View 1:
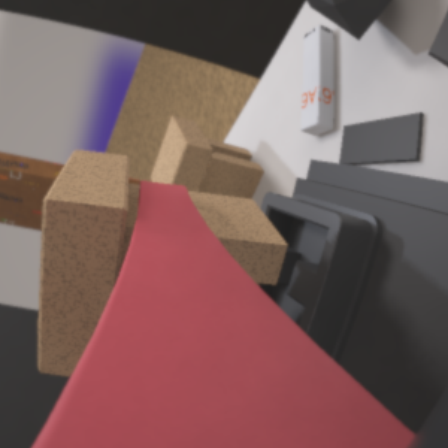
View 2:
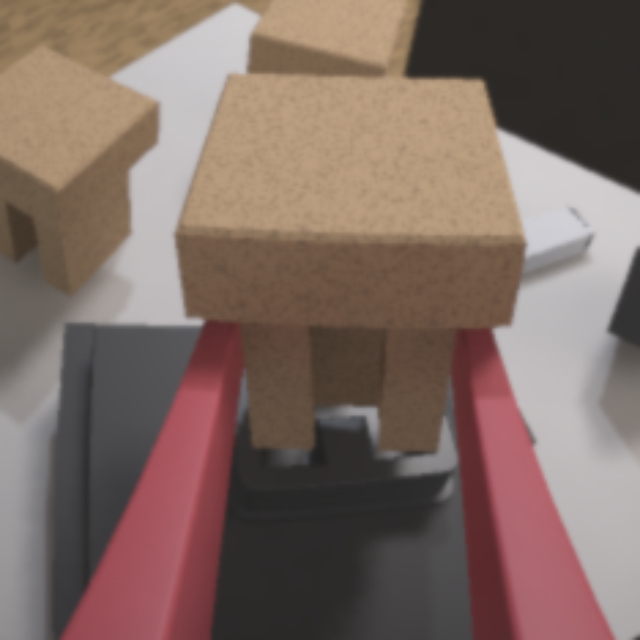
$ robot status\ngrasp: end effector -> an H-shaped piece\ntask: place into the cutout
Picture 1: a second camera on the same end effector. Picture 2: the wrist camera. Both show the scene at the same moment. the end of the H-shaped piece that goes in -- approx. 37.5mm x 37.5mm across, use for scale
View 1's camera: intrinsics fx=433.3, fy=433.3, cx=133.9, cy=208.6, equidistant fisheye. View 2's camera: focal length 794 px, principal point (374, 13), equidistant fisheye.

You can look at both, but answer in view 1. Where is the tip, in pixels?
(254, 273)
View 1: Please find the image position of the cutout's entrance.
(279, 270)
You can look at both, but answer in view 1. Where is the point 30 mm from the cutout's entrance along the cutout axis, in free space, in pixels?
(202, 258)
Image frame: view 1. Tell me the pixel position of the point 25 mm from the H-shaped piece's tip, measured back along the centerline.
(178, 265)
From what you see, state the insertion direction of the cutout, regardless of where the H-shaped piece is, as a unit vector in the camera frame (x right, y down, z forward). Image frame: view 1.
[0.96, 0.19, 0.23]
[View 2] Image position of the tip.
(347, 383)
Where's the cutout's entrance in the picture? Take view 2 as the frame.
(336, 389)
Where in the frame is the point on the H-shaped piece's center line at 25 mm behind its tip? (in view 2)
(349, 303)
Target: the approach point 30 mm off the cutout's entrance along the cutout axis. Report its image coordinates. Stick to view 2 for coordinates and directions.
(355, 316)
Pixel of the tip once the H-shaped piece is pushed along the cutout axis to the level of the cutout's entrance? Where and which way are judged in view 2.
(338, 413)
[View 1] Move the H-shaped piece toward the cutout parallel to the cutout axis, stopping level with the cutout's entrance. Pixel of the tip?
(288, 278)
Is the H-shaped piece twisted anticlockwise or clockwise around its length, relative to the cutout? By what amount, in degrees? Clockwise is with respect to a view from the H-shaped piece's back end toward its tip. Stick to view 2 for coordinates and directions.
Clockwise, 12°
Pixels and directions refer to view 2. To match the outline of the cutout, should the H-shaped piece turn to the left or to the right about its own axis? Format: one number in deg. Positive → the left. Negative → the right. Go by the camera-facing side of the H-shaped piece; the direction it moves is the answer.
-12
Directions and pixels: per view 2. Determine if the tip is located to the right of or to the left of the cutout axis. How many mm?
Right, 2.1 mm
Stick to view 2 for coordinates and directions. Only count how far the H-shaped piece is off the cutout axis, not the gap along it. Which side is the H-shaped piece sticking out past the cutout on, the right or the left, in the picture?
right
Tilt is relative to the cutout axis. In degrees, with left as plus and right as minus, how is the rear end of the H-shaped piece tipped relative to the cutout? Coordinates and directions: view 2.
+9°
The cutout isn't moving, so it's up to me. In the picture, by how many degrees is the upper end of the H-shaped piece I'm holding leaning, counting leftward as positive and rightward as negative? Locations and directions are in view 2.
9°
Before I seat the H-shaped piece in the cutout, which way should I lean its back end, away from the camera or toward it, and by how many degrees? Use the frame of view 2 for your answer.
Toward the camera, by 7 degrees.
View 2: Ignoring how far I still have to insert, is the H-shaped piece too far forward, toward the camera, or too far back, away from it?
It's too far forward.
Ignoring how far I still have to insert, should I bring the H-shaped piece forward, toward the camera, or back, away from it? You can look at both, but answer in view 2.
I should bring it back.
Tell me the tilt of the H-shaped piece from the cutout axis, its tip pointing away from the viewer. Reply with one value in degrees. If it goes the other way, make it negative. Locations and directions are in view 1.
-11
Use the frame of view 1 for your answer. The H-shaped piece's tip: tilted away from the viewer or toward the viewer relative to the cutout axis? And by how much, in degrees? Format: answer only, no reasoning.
Toward, 11°
